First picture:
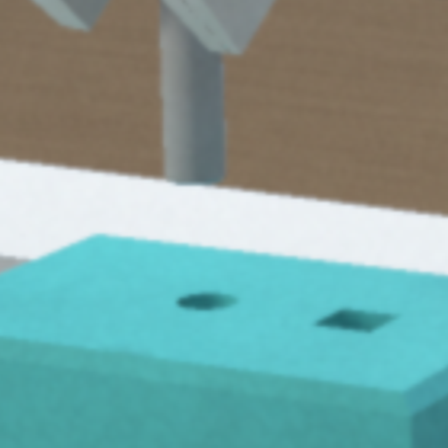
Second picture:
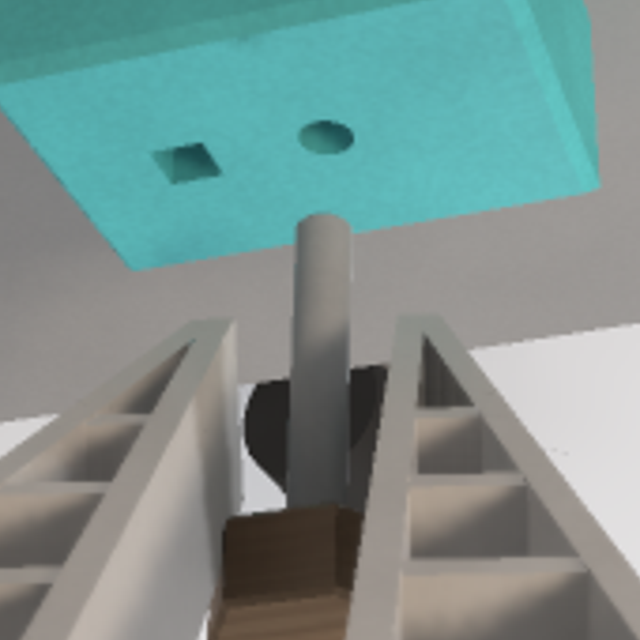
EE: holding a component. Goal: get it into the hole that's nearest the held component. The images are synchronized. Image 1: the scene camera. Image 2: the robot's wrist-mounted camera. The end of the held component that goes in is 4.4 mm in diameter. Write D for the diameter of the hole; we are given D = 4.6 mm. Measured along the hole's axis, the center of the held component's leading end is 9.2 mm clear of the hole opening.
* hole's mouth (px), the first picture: [207, 301]
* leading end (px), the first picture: [195, 180]
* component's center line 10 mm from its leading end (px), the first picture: [191, 44]
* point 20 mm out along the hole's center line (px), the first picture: [199, 32]
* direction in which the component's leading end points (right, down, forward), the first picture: [0.02, 0.98, 0.19]
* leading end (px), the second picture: [324, 225]
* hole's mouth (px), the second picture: [326, 138]
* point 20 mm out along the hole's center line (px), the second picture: [320, 348]
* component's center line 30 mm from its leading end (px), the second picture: [314, 574]
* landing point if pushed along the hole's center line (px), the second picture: [326, 132]
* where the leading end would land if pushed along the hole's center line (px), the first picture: [199, 303]
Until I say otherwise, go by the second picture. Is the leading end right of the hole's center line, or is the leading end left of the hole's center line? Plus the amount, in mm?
0.0 mm
